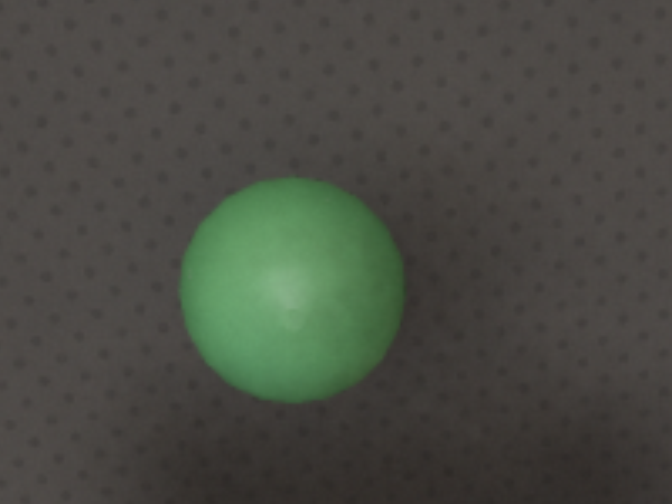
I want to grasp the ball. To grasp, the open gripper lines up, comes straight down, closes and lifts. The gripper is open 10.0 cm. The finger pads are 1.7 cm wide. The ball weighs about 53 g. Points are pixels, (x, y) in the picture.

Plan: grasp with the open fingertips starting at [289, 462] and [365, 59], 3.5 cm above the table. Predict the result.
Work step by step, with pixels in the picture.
Way in: clear.
The fingers overlap it by 2.1 cm from their tips.
Width at the pads: 5.2 cm
Once gripped, the pads press on it about 10° from head-on.
Weight: about 53 g
Center of mass: [293, 290], 0.6 cm horizontally from the middle of where it's gripped
The pads can hold that.
Answer: It's held firmly, and lifts cleanly.
